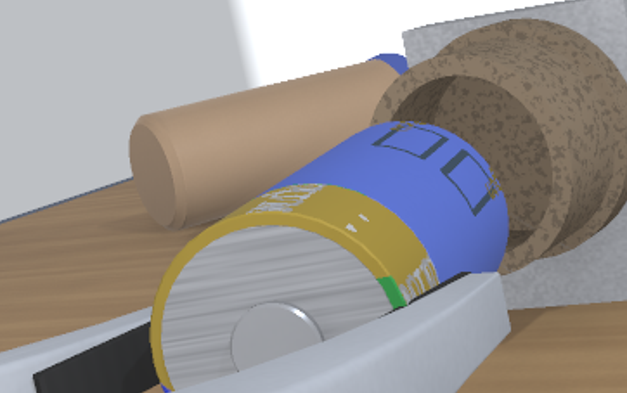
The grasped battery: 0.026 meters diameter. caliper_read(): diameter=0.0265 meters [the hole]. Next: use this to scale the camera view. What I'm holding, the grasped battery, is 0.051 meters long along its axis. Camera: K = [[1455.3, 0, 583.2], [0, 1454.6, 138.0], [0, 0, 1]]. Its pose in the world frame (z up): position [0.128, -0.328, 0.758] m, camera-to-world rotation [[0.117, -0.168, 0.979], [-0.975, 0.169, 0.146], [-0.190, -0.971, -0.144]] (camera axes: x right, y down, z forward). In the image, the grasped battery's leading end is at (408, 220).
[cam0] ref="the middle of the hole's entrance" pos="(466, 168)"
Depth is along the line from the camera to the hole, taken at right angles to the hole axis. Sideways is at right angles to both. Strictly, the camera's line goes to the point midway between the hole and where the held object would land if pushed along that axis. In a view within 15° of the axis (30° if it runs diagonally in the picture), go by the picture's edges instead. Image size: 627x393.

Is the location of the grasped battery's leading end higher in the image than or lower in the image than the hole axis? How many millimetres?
lower, 2.7 mm
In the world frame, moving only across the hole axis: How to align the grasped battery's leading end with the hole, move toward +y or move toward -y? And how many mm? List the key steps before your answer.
Move toward the bottom of the picture ≈ -2.7 mm, along [-0.08, -0.30, -0.95]
Move away from the viewer ≈ 0.9 mm, along [0.26, 0.92, -0.31]
y: -2.7 × -0.3 + 0.9 × 0.92 = 1.6 mm
Answer: +y, 1.6 mm
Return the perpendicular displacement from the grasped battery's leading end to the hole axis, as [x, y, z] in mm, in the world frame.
[0.5, 1.7, 2.3]
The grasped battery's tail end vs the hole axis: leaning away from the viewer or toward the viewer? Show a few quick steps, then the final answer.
Tip at (408, 220)
50 mm back along its center line: (280, 346)
If it were straight, that would be at (158, 354)
The difference has a component of 99.3 px toward the viewer
At about 8.16 px/mm, that's 99.3 / 8.16 = 12.2 mm
Its tail end leans asin(12.2 / 50) = 14° that way, so its tip points away from the viewer
Answer: toward
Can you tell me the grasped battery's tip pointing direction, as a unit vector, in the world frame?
[1.00, -0.01, 0.01]
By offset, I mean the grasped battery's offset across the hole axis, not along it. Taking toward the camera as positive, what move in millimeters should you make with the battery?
-0.9 mm
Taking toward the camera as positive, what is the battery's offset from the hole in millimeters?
0.9 mm
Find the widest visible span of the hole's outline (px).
188 px
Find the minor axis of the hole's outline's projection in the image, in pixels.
162 px
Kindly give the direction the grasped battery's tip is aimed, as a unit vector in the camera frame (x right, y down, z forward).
[0.13, -0.18, 0.98]
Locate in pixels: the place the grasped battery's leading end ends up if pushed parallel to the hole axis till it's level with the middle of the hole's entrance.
(480, 182)
